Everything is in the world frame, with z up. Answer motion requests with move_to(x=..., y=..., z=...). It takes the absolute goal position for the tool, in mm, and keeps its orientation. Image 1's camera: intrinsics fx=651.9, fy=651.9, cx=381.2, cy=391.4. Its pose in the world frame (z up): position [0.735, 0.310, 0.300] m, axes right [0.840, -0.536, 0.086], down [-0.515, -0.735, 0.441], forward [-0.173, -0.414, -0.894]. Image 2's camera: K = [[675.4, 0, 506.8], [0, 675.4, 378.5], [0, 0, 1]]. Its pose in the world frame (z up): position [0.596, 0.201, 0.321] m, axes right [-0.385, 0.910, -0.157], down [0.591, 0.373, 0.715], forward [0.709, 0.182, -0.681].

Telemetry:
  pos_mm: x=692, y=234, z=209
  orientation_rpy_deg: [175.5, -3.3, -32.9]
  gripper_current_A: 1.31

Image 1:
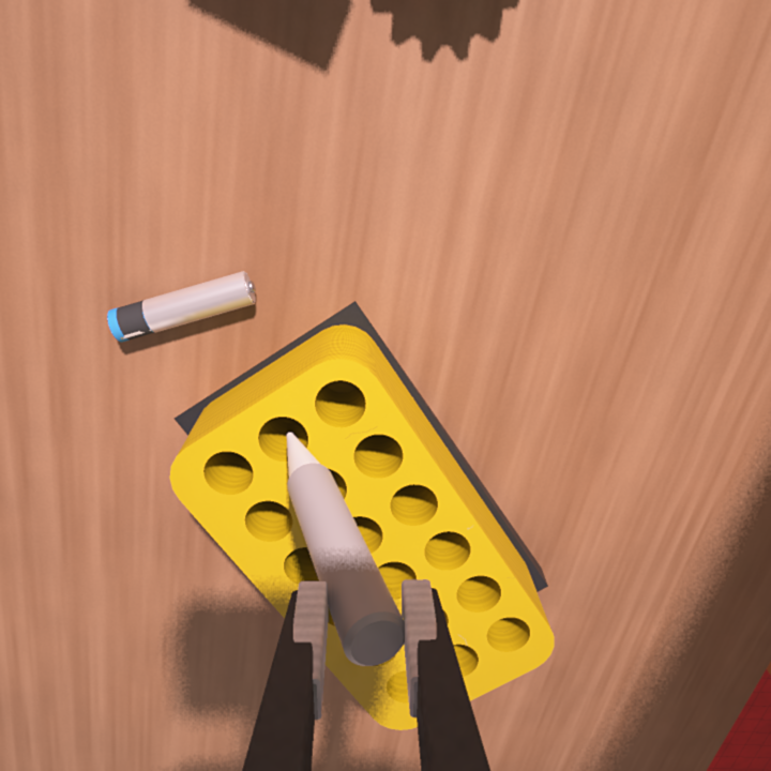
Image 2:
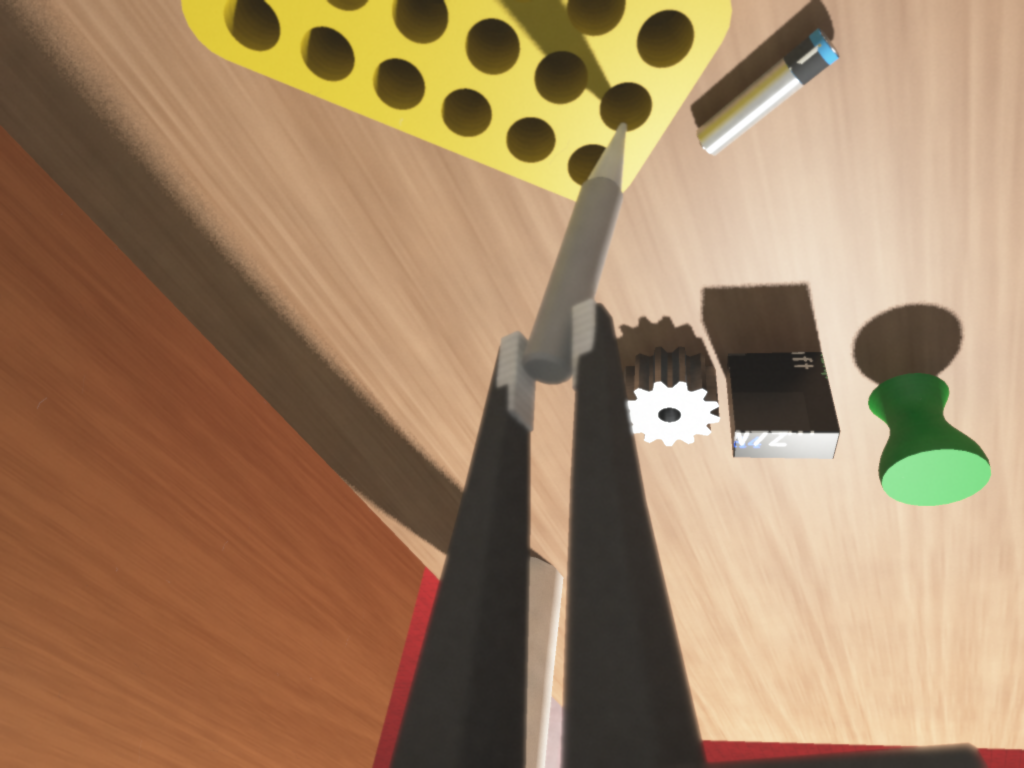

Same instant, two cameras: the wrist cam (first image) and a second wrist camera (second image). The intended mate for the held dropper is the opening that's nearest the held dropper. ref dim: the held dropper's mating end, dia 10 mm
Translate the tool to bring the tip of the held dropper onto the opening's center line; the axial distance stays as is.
move_to(x=689, y=233, z=209)
